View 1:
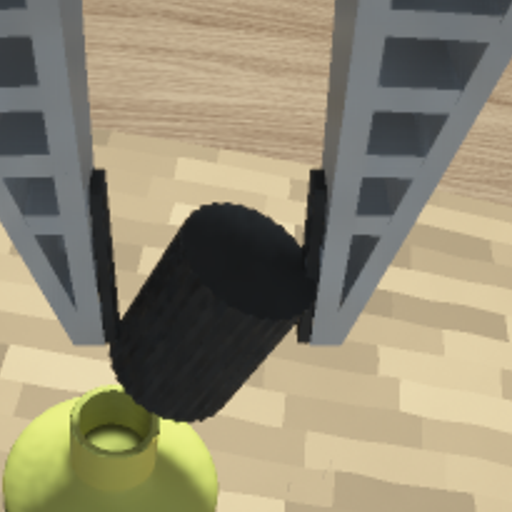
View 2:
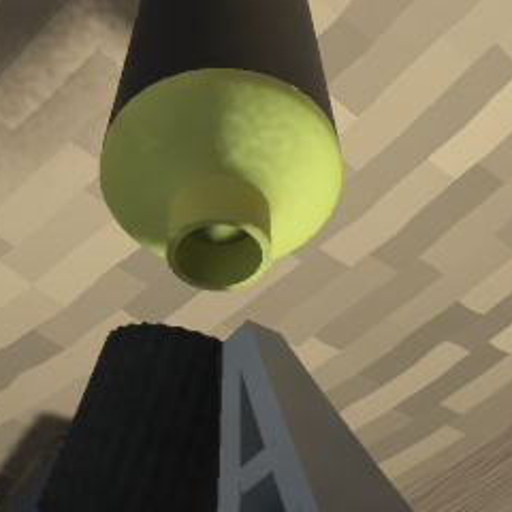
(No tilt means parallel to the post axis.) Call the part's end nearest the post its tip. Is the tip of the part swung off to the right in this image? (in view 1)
No.

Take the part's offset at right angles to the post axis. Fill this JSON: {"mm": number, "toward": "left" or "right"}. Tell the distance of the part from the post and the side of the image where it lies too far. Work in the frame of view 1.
{"mm": 7.3, "toward": "right"}

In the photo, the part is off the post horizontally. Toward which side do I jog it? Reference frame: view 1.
The left side

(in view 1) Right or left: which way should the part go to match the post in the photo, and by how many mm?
Left, 7.3 mm
